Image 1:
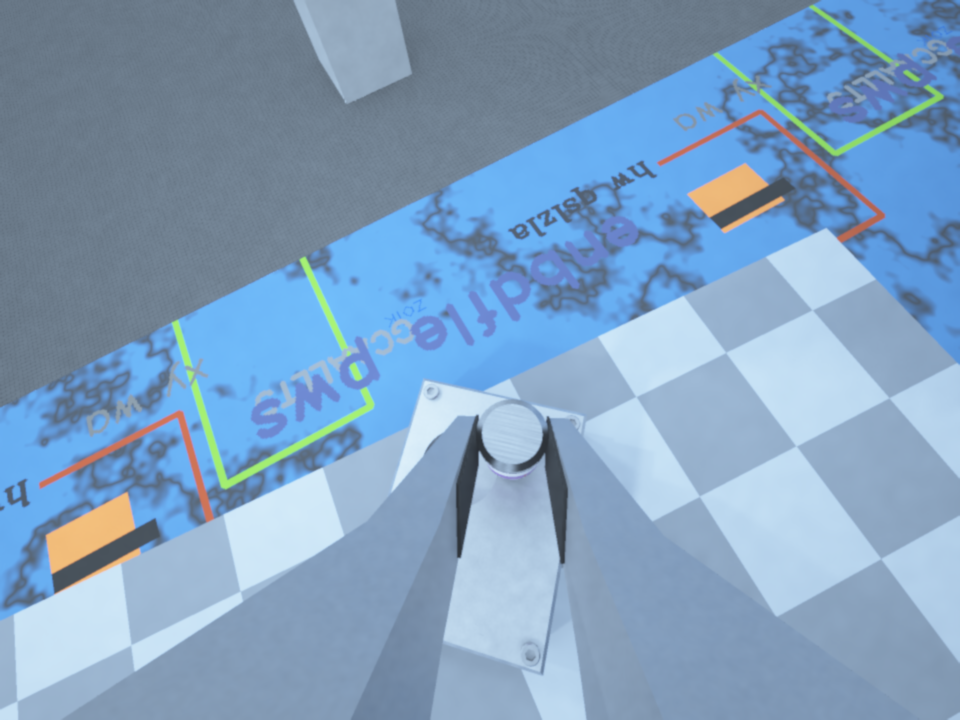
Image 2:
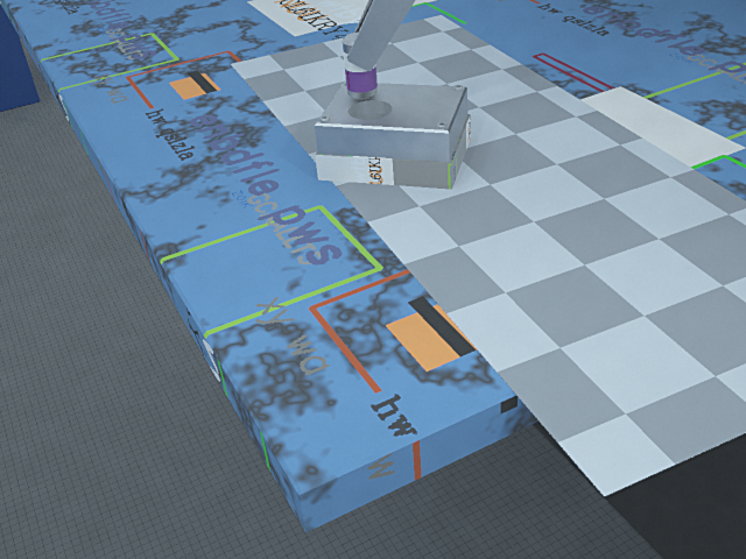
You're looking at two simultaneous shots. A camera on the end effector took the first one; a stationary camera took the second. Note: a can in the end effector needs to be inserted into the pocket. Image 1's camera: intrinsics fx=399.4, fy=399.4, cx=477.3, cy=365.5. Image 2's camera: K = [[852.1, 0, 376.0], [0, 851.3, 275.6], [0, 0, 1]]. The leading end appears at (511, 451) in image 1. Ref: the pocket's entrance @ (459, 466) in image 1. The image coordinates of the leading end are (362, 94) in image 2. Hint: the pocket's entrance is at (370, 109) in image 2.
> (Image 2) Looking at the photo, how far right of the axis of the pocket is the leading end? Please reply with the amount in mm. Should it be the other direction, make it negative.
-4.2
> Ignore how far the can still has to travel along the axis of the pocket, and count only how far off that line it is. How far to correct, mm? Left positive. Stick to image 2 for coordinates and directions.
-4.2 mm
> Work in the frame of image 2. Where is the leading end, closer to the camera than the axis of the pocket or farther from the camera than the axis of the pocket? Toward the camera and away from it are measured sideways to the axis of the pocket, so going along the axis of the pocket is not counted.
farther
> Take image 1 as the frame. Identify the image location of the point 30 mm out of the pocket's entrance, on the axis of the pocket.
(447, 458)
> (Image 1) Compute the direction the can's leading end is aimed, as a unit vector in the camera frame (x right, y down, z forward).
[0.08, 0.33, 0.94]
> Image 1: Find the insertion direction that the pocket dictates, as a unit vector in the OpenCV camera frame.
[0.08, 0.33, 0.94]
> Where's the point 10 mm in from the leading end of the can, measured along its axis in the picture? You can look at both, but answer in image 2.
(361, 80)
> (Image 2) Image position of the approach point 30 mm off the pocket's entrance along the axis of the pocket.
(366, 67)
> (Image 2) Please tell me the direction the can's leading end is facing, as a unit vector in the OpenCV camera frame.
[0.07, 0.80, 0.59]
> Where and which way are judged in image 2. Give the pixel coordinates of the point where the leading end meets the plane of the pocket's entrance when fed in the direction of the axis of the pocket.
(363, 97)
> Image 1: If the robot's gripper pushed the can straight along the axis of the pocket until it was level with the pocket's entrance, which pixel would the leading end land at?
(511, 452)
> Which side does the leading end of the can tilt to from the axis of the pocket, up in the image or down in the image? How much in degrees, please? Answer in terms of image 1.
0 deg
